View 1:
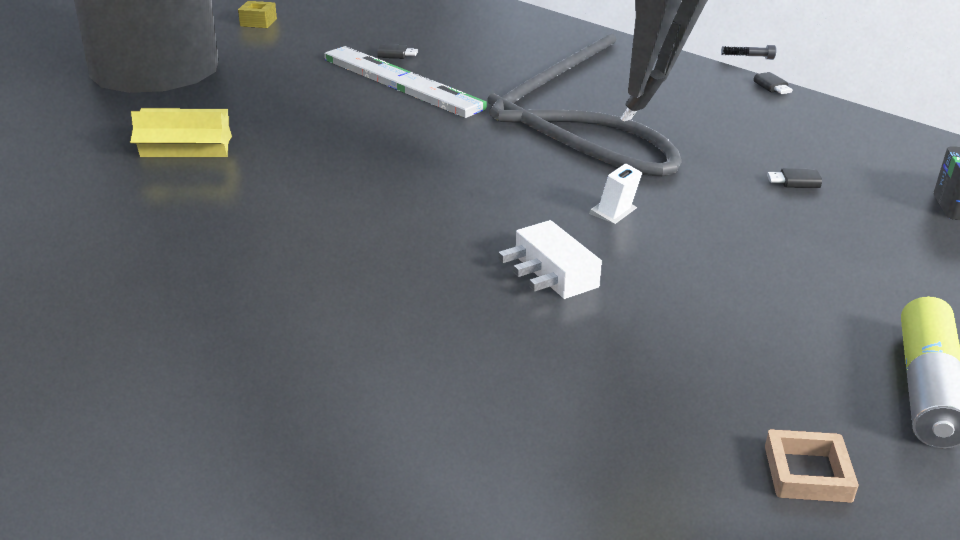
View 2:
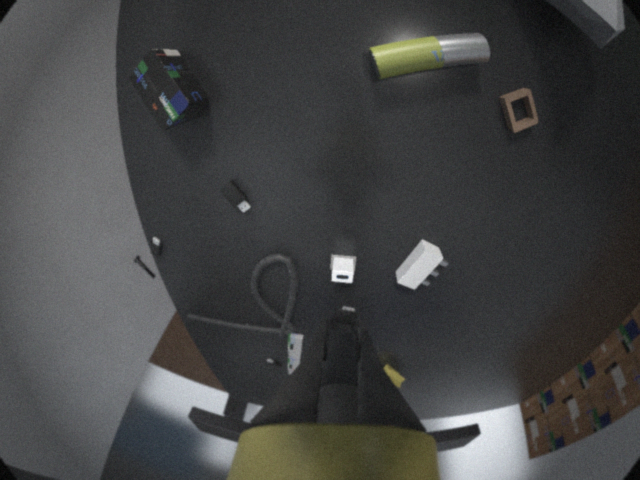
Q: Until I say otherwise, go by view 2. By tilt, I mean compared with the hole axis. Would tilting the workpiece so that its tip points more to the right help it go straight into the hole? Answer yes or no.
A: no
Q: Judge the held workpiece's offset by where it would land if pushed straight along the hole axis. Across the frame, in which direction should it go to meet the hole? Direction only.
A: left
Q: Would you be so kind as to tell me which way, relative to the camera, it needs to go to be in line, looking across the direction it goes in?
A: Toward the camera
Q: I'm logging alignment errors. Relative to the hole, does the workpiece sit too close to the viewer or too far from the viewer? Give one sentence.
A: It sits too far from the viewer.
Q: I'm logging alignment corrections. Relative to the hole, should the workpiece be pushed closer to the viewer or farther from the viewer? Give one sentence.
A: It should be pushed closer to the viewer.
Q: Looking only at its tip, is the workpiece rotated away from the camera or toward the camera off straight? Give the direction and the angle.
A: Away from the camera, 14.3°
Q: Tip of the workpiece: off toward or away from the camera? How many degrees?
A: Away, 14.3°
